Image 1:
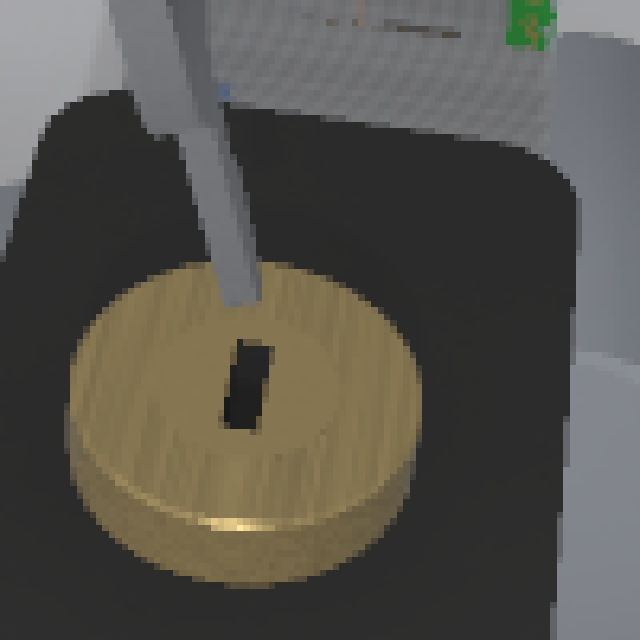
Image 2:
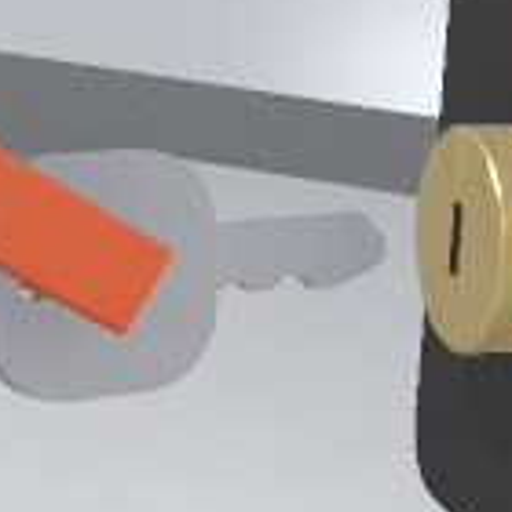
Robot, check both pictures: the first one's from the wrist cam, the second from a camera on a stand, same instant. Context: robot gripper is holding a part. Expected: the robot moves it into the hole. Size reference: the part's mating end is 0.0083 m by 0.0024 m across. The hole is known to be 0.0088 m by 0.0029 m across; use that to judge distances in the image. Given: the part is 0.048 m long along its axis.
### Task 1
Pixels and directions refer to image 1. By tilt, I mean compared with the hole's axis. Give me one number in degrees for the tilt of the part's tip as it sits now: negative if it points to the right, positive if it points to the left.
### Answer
-14°

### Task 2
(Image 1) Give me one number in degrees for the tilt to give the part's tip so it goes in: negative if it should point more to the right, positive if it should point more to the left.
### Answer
+14°

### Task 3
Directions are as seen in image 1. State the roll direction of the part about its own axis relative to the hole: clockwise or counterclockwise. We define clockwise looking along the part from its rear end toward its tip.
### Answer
Counterclockwise

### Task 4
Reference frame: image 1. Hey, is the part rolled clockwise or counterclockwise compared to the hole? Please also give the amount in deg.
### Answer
11° counterclockwise

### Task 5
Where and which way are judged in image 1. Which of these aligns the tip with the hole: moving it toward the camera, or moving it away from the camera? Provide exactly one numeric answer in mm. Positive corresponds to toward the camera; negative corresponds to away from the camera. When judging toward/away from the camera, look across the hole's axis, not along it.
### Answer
+0.6

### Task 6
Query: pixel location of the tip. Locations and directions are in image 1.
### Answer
(246, 292)

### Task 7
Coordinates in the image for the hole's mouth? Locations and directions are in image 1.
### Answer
(247, 385)

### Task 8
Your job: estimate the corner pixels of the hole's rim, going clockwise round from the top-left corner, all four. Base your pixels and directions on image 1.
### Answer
(237, 340), (274, 345), (257, 432), (219, 426)

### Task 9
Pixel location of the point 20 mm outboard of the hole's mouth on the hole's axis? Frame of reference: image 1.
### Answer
(264, 196)

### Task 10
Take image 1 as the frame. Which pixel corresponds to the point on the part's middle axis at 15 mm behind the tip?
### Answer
(206, 140)

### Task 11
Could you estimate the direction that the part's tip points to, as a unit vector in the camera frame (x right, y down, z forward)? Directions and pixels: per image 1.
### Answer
[0.22, 0.74, 0.64]

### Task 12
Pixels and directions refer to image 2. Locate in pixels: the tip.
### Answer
(380, 247)

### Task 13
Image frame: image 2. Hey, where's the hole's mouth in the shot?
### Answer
(456, 239)

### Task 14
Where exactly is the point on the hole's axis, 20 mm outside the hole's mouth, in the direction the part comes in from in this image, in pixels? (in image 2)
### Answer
(292, 243)

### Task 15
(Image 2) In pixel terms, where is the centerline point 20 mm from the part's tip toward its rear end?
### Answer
(227, 261)

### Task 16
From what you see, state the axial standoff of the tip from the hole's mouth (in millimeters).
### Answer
9.6

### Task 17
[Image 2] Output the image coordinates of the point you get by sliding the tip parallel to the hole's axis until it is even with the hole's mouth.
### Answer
(458, 244)

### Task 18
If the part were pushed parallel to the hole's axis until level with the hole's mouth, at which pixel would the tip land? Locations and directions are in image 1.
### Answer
(238, 378)
